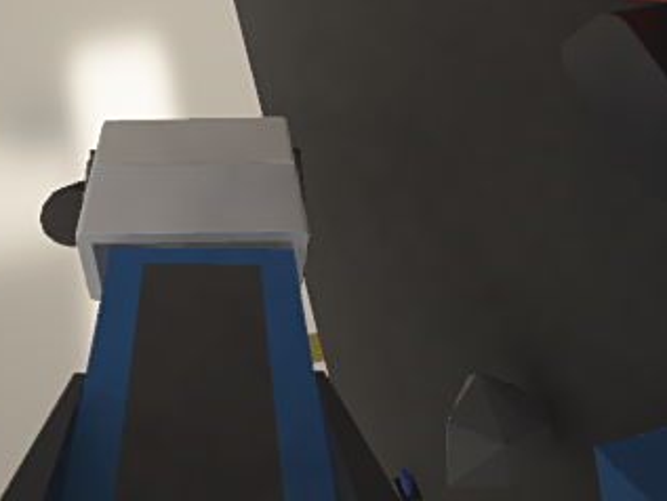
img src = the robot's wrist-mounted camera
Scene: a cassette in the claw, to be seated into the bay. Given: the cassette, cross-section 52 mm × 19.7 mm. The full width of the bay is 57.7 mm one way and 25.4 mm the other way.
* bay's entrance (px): (193, 268)
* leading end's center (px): (202, 269)
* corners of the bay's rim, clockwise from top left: (91, 243), (293, 240), (287, 290), (102, 293)
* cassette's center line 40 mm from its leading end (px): (199, 440)
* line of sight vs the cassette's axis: 55.8°
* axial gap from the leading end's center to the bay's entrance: 2 mm
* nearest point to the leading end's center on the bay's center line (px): (193, 274)
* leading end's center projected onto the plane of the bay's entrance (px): (202, 263)
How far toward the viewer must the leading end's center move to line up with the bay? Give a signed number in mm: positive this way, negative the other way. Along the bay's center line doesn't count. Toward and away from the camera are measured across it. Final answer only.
-2
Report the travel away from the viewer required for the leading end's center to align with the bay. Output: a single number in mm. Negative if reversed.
2
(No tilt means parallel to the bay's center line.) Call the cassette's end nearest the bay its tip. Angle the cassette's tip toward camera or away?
toward
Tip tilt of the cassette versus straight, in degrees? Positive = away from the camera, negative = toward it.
+3.4°
